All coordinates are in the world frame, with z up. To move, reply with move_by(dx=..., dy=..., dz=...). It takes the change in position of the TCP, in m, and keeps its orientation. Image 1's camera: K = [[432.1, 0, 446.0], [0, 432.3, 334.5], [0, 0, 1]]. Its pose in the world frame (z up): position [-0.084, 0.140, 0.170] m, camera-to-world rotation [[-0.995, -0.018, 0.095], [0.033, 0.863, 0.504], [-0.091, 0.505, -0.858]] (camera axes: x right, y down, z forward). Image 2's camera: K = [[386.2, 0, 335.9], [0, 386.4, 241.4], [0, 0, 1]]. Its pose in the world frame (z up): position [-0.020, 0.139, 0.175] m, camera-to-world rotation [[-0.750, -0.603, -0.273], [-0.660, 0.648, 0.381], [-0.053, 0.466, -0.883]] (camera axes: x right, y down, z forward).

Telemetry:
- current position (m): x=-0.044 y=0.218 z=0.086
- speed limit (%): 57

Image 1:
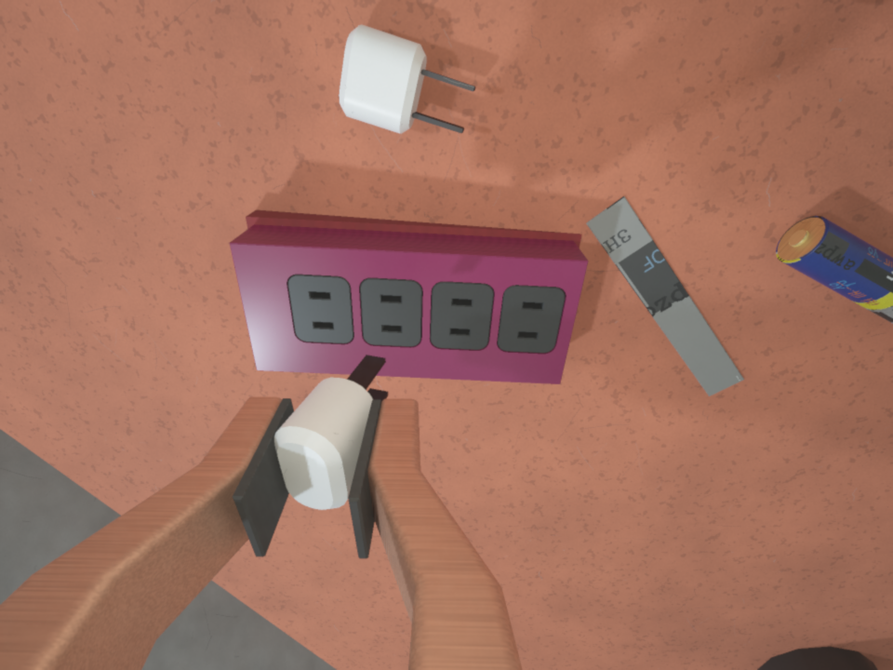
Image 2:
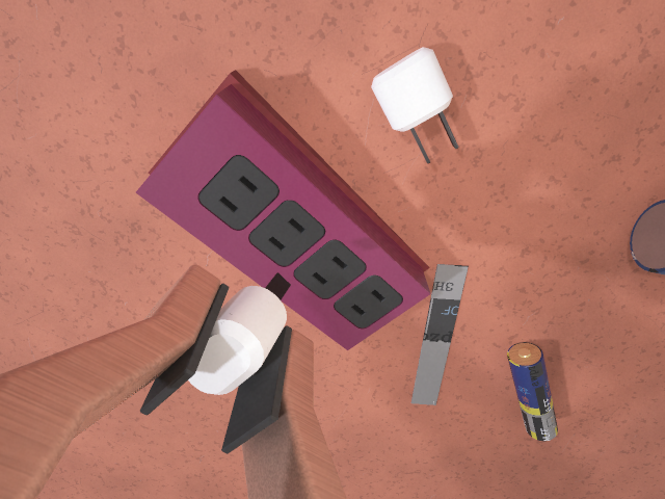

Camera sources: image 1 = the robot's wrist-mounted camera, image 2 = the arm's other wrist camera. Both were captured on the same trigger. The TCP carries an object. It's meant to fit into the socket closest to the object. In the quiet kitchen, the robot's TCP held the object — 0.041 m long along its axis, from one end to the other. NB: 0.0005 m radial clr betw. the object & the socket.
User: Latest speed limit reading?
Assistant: 57%

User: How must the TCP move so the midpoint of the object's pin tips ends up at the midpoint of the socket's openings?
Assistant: move_by(dx=0.003, dy=-0.002, dz=-0.036)

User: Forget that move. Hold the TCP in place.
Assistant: move_by(dx=0.000, dy=0.000, dz=0.000)
